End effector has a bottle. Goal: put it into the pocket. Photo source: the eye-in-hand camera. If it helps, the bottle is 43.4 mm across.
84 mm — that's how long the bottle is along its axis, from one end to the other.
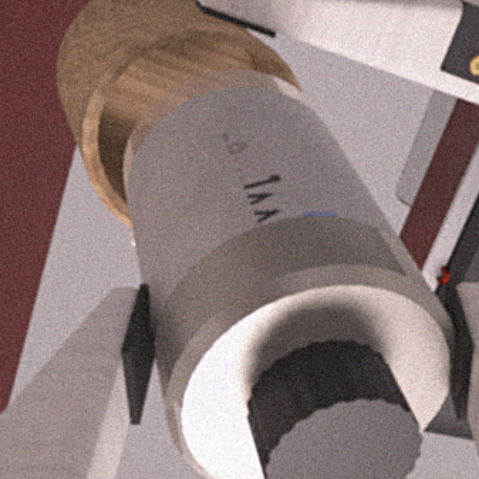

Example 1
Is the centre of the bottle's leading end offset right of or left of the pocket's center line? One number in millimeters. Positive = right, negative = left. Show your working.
Leading end at (227, 163), pocket at (200, 139)
Gap along the axis ≈ 14.1 mm
Pushed straight in, it lands at (211, 141)
Its miss has a component of 10.2 px right
Scale that way ≈ 4.41 px/mm
Offset = 10.2 / 4.41 = 2.3 mm
So: +2.3

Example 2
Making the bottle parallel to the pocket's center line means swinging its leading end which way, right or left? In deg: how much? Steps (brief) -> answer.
Leading end at (227, 163)
50 mm back along its center line: (283, 304)
If it were straight, that would be at (310, 268)
The difference has a component of 26.2 px left
At about 5.91 px/mm, that's 26.2 / 5.91 = 4.4 mm
Its back end leans asin(4.4 / 50) = 5° that way, so its leading end points right
So: Left, 5°

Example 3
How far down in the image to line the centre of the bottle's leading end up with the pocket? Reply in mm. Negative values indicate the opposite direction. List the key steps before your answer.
Leading end at (227, 163), pocket at (200, 139)
Gap along the axis ≈ 14.1 mm
Pushed straight in, it lands at (211, 141)
Its miss has a component of 3.3 px down in the image
Scale that way ≈ 4.24 px/mm
Offset = 3.3 / 4.24 = 0.8 mm
So: -0.8

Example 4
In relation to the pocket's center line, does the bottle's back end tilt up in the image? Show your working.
Leading end at (227, 163)
50 mm back along its center line: (283, 304)
If it were straight, that would be at (310, 268)
The difference has a component of 33.5 px down in the image
At about 5.38 px/mm, that's 33.5 / 5.38 = 6.2 mm
Its back end leans asin(6.2 / 50) = 7° that way, so its leading end points up in the image
So: No
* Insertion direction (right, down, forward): [-0.36, -0.41, 0.84]
